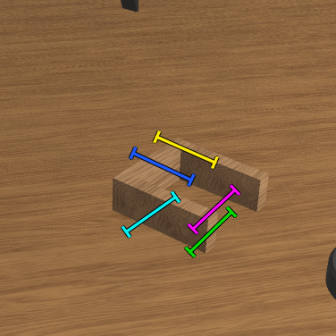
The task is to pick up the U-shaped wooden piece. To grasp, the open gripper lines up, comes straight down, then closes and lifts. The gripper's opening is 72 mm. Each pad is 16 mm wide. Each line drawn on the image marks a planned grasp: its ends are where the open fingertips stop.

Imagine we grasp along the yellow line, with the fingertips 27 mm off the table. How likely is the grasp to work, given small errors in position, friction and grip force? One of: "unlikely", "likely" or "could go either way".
unlikely
